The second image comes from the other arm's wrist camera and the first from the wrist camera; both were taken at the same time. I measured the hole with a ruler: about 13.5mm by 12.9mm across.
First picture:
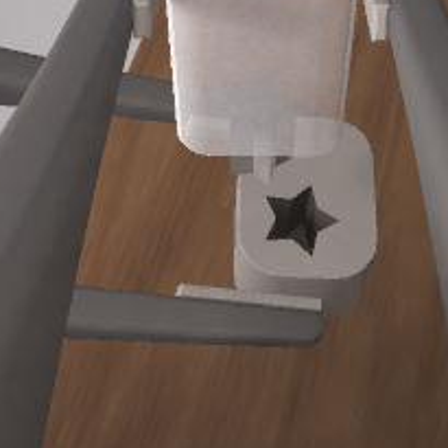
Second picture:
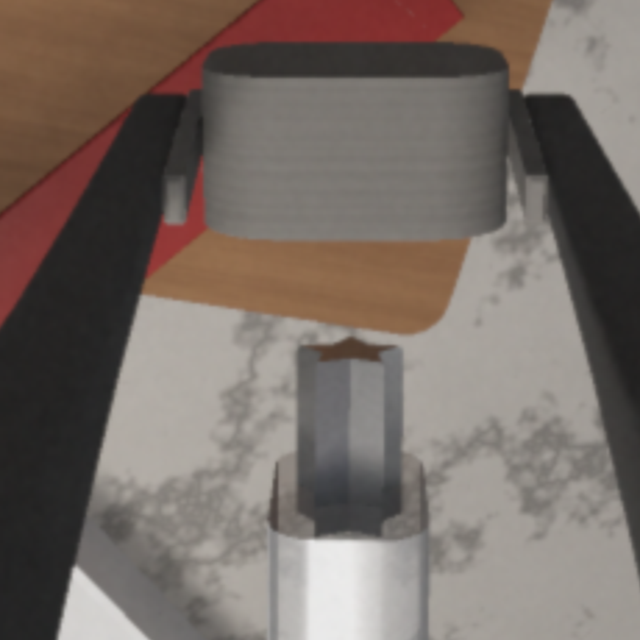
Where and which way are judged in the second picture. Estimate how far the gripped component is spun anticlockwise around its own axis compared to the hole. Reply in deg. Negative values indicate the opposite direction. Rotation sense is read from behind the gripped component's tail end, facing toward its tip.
0
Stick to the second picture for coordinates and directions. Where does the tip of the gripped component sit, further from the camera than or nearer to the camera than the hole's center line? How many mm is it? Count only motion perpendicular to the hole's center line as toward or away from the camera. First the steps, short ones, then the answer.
The second picture: tip at (350, 350), hole at (307, 213)
The first picture: tip at (259, 158), hole at (298, 219)
Let g be the gap along the axis, d the offset away from the second picture's camera, and s the offset to the right in the second picture
s ≈ 4.3 mm
In the second picture it looks 13.6 mm out along the axis: 0.97 g - 0.25 d = 13.6
In the first picture it looks -8.3 mm across the axis (right is positive): 0.99 d - 0.17 s = -8.3
Solving: g = 12.1 mm, d = -7.6 mm
So: 7.6 mm nearer
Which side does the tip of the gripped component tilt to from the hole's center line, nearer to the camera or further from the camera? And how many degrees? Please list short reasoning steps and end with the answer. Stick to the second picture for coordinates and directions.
Tip at (350, 350)
20 mm back along its center line: (348, 542)
If it were straight, that would be at (350, 537)
The difference has a component of 5.6 px nearer to the camera
At about 4.49 px/mm, that's 5.6 / 4.49 = 1.2 mm
Its tail end leans asin(1.2 / 20) = 3° that way, so its tip points further from the camera
So: 3 degrees further
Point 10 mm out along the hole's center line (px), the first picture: (304, 190)
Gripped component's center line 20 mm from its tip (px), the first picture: (260, 92)
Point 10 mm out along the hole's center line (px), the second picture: (307, 306)
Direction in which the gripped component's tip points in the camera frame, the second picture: [0.01, -0.99, -0.11]
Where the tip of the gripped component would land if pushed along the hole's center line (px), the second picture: (350, 233)
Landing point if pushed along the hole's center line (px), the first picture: (254, 193)
